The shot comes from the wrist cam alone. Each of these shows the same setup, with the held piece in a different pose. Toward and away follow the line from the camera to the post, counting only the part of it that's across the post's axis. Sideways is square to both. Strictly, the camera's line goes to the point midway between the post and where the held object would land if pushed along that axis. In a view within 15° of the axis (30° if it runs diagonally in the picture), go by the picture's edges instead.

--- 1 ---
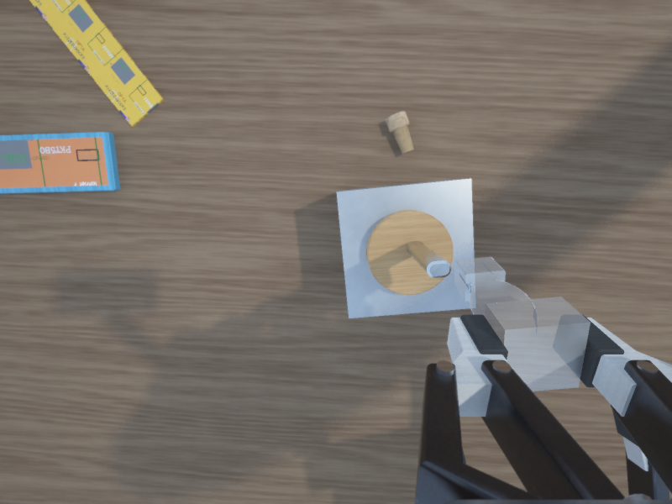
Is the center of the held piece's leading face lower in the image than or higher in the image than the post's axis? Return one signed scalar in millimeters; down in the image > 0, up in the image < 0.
-1

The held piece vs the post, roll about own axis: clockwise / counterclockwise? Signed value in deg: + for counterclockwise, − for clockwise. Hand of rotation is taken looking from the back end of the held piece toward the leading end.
0

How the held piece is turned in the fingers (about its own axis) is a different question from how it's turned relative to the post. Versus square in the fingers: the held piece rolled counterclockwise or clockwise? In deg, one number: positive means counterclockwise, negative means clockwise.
6
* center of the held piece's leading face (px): (472, 271)

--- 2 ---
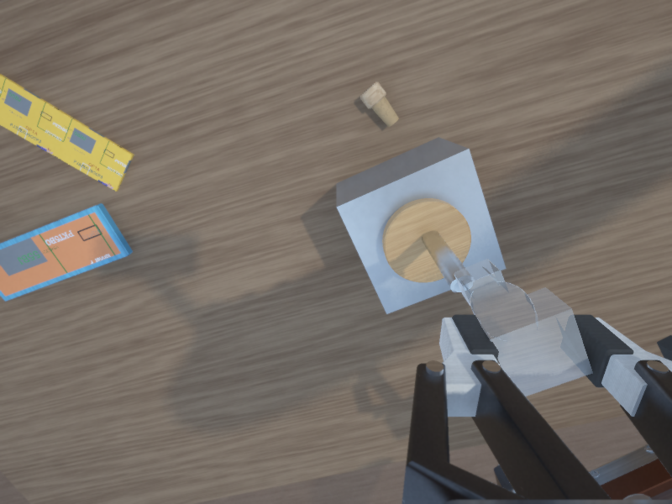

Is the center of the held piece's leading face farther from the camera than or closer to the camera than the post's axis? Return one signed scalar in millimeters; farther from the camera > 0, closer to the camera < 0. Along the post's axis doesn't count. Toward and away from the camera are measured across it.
-2

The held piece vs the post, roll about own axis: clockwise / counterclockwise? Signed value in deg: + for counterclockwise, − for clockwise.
2

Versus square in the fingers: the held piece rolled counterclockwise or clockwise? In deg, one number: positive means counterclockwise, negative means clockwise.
26
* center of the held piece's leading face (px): (475, 277)

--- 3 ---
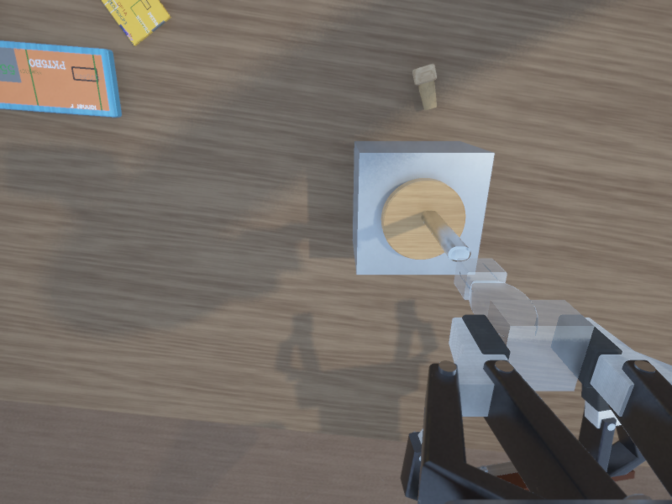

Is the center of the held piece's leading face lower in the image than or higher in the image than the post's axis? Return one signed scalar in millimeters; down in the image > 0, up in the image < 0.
0

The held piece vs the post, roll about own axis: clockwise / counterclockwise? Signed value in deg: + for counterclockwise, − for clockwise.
0

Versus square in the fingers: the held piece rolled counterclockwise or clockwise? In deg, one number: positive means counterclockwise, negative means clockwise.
0
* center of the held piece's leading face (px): (473, 271)

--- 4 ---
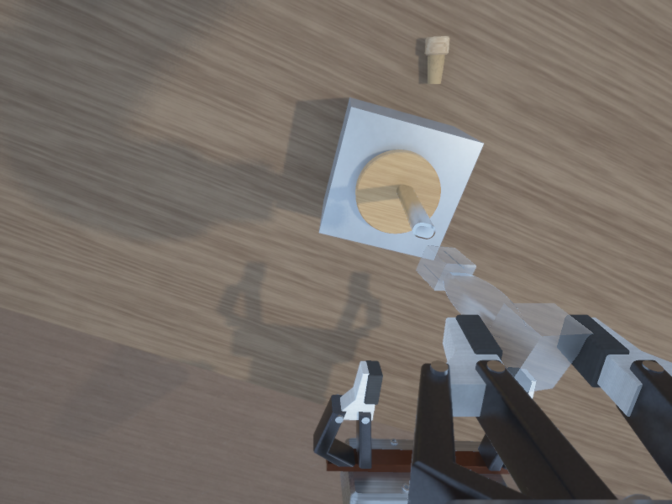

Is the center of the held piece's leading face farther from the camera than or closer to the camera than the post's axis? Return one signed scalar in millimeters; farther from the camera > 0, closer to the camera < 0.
2

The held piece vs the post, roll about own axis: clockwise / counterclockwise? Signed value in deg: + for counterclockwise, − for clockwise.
-1

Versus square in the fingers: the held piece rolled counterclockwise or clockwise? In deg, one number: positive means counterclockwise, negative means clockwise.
-17
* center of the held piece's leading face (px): (435, 259)

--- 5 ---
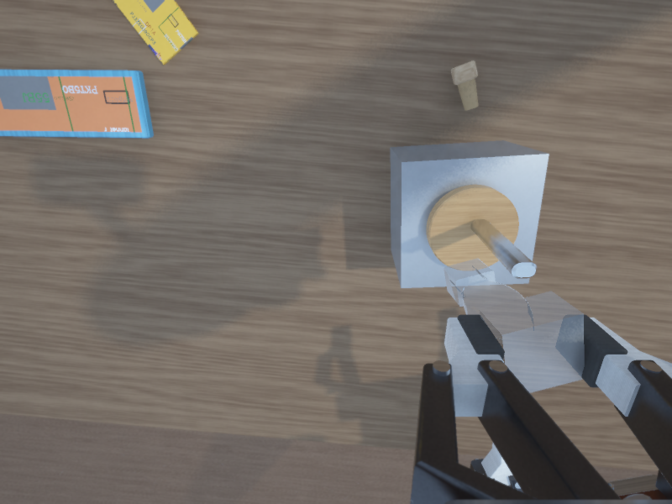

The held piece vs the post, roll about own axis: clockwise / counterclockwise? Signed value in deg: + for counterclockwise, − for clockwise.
11

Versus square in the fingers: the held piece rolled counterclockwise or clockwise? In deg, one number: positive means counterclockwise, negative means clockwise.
14
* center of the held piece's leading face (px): (462, 275)

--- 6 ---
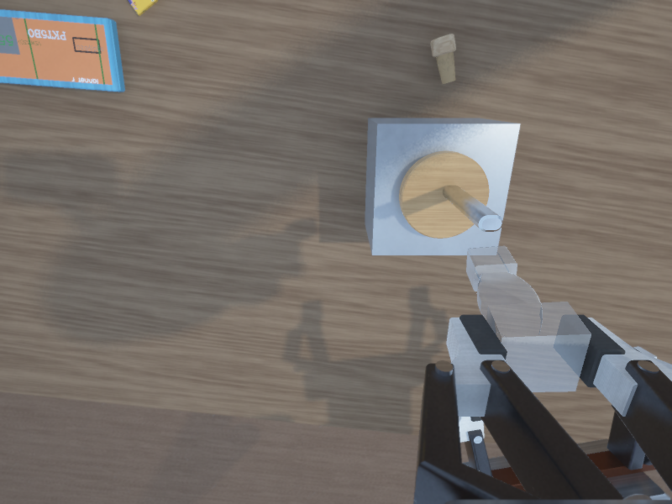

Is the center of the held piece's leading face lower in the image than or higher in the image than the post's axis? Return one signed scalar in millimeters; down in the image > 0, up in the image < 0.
12

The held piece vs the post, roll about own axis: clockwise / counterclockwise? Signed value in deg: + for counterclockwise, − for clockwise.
7

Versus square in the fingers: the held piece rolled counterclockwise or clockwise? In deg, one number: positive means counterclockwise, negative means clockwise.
7
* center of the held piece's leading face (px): (485, 259)

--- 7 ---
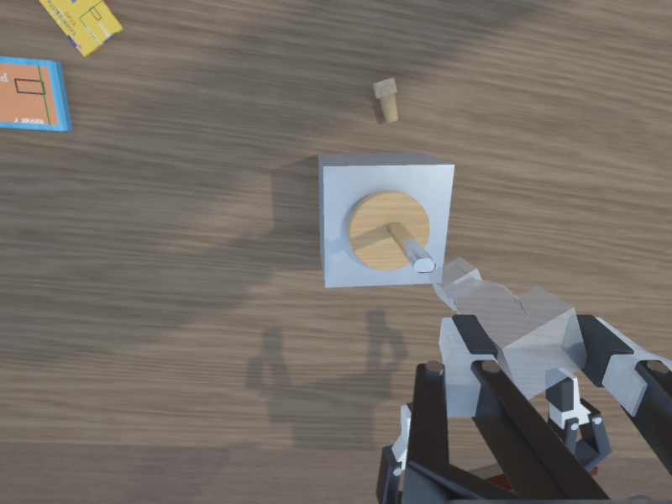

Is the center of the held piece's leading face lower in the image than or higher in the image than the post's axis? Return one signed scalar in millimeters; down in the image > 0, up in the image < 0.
-4

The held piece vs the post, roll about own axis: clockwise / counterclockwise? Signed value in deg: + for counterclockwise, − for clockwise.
27

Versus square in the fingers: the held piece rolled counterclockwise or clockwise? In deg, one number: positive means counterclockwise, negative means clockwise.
28
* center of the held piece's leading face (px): (448, 276)

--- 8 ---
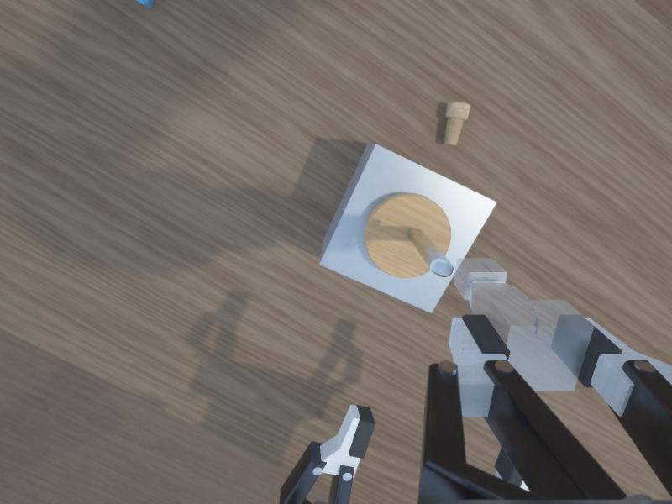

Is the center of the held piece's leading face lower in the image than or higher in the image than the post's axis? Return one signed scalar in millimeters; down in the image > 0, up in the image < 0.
-1

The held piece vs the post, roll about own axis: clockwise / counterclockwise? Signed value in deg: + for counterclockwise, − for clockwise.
25

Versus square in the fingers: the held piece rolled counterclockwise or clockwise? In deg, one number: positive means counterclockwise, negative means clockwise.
0
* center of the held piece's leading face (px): (473, 271)
